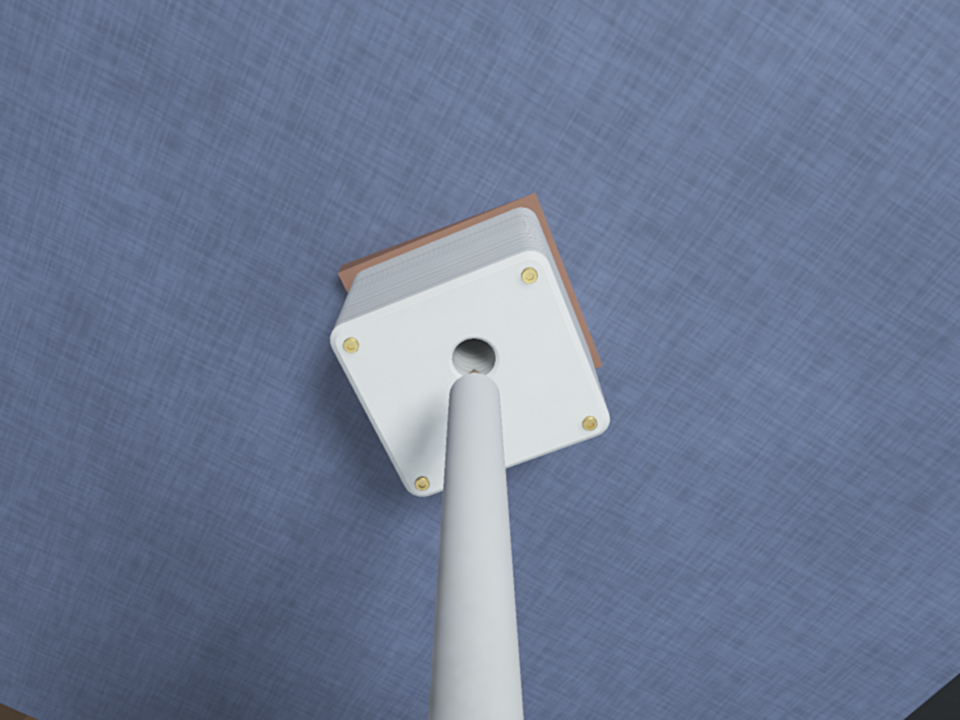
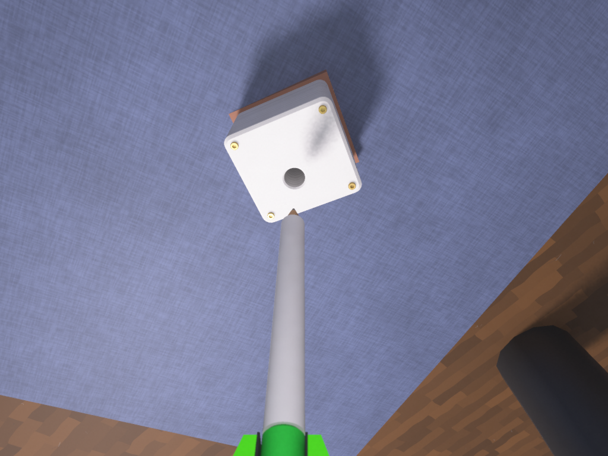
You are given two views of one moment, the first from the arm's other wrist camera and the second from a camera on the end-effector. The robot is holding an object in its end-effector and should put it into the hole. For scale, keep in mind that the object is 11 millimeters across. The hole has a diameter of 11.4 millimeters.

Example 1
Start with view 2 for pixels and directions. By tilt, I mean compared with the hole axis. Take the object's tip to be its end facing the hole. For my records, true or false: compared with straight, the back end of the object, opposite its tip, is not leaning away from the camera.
False

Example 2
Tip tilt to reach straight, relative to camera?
2° away from the camera.

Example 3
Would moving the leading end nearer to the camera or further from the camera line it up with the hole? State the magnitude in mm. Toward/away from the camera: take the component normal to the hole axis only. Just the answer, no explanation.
7 mm nearer

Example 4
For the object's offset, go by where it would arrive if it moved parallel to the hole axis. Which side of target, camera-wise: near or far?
Far.
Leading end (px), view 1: (474, 371)
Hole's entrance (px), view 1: (473, 360)
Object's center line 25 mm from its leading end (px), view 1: (474, 418)
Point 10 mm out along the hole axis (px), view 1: (473, 376)
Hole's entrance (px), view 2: (294, 178)
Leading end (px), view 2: (293, 209)
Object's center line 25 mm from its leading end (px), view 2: (292, 237)
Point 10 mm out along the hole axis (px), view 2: (294, 186)
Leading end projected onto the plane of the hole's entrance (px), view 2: (294, 190)
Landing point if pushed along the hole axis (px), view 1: (474, 334)
